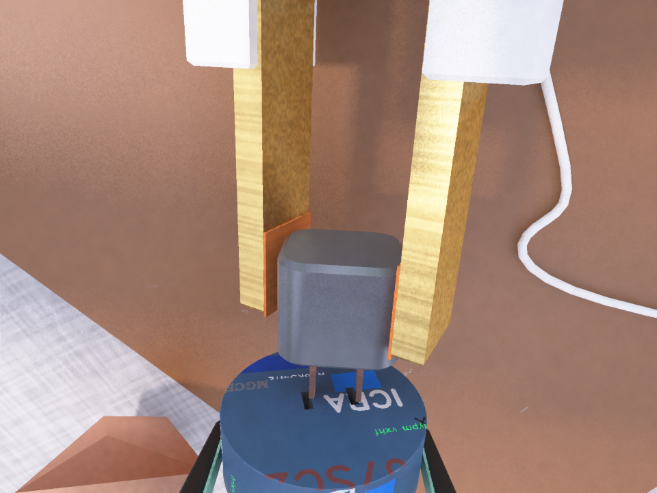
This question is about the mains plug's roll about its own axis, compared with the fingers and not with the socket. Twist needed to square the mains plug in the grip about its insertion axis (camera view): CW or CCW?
CW

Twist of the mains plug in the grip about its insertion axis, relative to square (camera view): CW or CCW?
CCW

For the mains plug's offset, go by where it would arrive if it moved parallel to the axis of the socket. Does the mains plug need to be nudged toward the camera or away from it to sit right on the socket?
Toward it

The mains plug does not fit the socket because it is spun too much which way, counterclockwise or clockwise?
clockwise

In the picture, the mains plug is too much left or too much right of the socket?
Too much right

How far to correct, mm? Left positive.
1.4 mm
